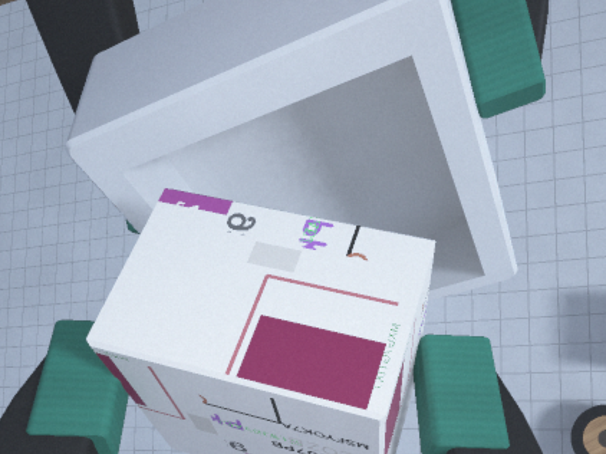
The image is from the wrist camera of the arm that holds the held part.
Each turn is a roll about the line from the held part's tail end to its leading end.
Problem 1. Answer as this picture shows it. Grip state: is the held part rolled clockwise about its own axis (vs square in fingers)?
no
